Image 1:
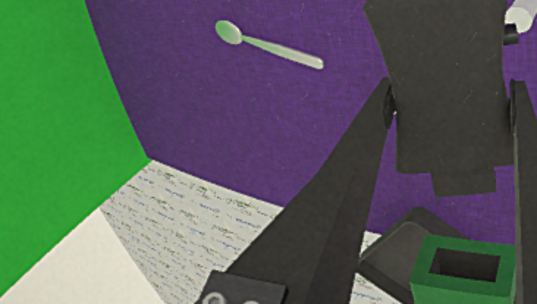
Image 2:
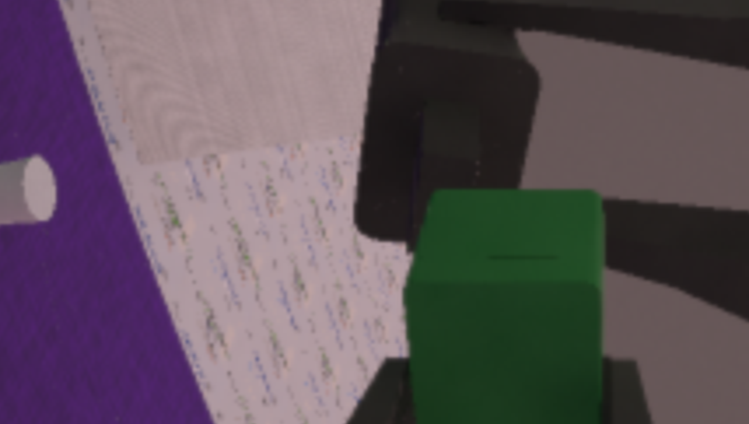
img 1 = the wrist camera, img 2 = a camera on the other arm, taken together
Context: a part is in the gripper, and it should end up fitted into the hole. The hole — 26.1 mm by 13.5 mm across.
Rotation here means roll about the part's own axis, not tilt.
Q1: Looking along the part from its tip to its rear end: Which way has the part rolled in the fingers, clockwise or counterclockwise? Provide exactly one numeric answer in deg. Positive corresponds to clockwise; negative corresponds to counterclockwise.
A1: 3
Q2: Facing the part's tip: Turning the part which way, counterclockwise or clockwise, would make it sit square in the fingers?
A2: counterclockwise
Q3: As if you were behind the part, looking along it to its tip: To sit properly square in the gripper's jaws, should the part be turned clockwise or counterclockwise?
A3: clockwise
